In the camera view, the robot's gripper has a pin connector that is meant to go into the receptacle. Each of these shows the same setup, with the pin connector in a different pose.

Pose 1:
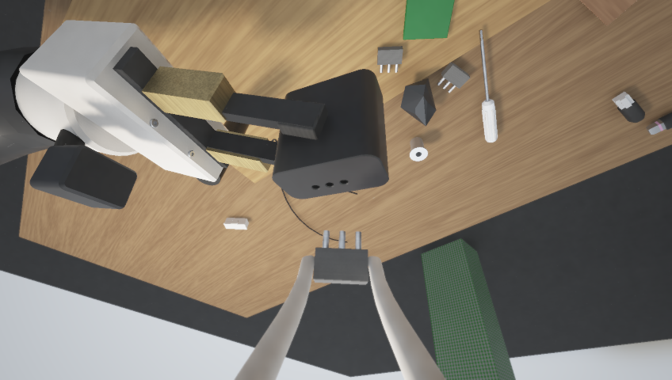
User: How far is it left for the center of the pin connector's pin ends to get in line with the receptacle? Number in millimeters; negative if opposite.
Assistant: 7
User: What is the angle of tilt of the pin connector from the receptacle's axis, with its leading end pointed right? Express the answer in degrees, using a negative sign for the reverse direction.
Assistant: 1
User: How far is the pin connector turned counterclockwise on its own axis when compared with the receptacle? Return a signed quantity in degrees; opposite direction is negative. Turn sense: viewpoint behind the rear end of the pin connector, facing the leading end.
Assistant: -21
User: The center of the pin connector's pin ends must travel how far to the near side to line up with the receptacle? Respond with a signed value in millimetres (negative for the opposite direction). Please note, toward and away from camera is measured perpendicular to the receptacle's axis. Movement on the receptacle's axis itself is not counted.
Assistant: 8
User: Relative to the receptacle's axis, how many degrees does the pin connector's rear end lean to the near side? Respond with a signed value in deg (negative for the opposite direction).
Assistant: -2

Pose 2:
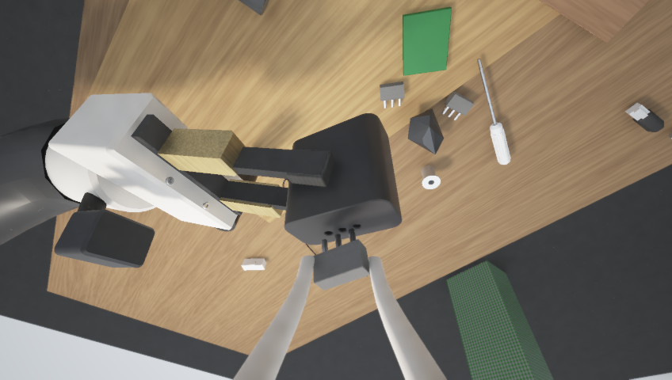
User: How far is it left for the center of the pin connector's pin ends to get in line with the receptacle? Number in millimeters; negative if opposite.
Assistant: -2
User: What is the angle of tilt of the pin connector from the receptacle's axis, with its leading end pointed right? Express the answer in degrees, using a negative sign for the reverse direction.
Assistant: -4
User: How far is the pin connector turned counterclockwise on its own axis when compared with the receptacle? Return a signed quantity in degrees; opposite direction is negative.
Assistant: 1
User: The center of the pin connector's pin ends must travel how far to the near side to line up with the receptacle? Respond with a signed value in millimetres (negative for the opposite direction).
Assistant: 3
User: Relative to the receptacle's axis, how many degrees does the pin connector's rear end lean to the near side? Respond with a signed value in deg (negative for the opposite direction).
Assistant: 11
